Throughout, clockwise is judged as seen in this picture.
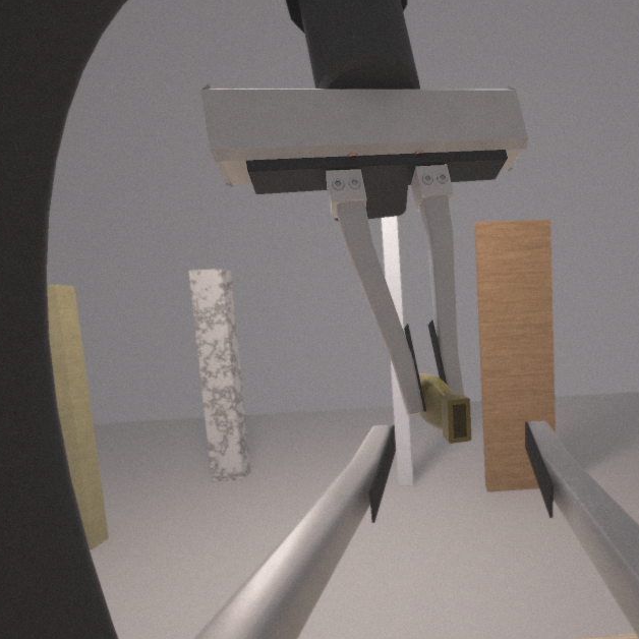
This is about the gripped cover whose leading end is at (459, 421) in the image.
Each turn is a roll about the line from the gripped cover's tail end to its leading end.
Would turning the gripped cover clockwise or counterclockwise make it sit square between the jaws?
counterclockwise
